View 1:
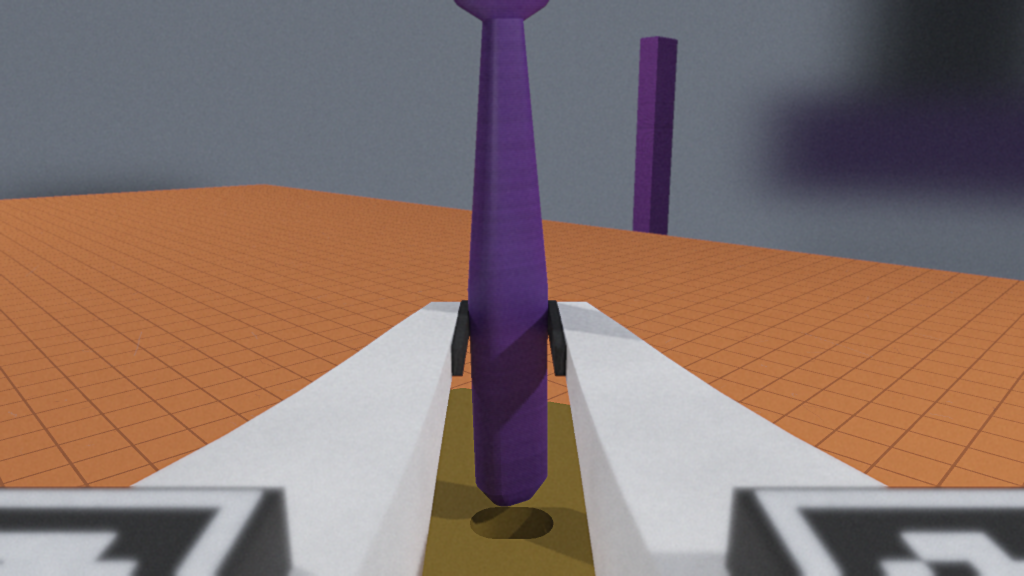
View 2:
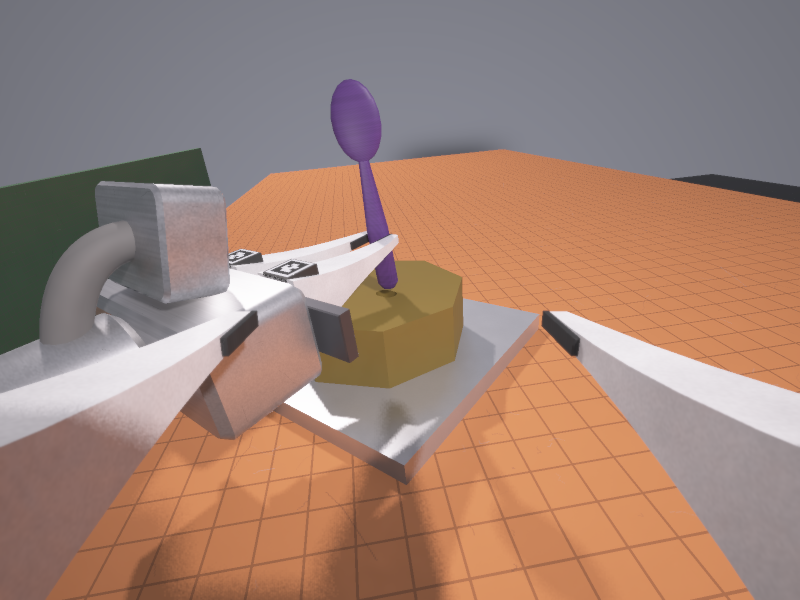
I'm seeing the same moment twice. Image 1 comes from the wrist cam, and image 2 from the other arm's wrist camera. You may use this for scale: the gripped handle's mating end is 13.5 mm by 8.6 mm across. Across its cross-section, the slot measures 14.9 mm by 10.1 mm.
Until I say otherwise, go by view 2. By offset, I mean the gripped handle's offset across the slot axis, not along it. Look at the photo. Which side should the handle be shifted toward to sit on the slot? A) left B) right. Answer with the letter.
A
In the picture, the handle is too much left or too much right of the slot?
Too much right
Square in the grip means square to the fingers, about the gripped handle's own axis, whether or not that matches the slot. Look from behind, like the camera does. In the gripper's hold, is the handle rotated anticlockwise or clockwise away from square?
It's rotated anticlockwise by 25 degrees.
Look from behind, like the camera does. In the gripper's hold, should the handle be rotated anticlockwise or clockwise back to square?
It should be rotated clockwise by 25 degrees.
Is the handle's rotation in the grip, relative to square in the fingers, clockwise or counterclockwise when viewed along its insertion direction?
Counterclockwise
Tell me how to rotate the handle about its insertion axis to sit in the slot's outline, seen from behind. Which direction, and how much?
Clockwise, 25 degrees
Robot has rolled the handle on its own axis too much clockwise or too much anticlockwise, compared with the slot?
anticlockwise
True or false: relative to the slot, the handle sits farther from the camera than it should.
True
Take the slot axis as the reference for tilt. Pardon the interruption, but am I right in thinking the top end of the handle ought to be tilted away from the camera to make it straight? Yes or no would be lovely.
Yes
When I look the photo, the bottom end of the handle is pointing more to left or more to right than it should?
right
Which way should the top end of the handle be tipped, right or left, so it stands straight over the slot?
It should be tipped right.
